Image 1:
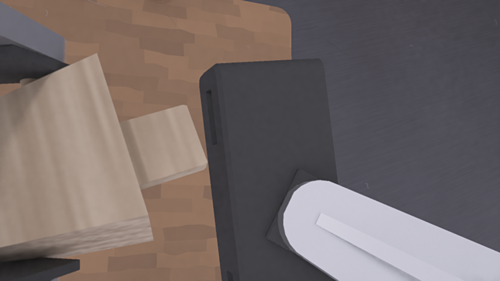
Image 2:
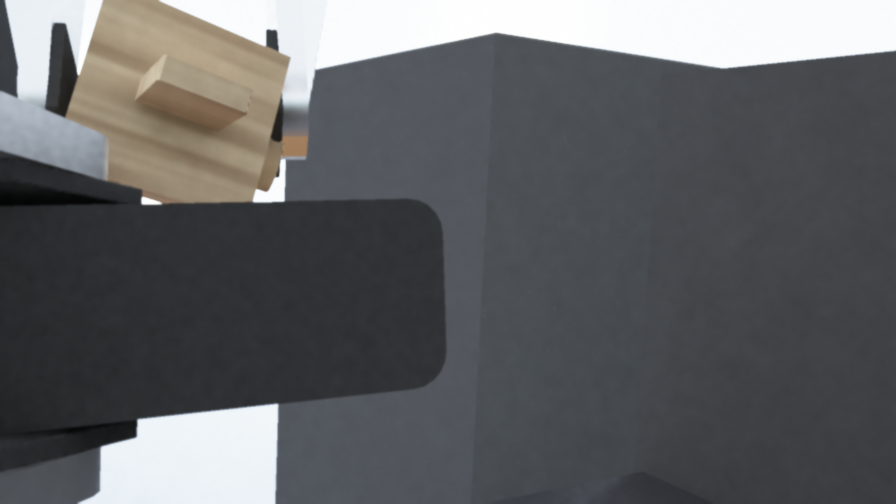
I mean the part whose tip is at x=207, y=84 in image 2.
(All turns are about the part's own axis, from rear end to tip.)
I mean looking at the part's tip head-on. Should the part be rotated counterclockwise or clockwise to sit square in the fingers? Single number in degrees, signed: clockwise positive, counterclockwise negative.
-17
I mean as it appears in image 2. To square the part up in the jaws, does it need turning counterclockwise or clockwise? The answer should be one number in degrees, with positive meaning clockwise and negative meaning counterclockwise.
-17
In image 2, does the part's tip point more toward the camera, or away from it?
Toward
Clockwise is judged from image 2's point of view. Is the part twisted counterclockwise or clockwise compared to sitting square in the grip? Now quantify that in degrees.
Clockwise, 17 degrees
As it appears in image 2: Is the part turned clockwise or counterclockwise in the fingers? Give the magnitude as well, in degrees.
Clockwise, 17 degrees
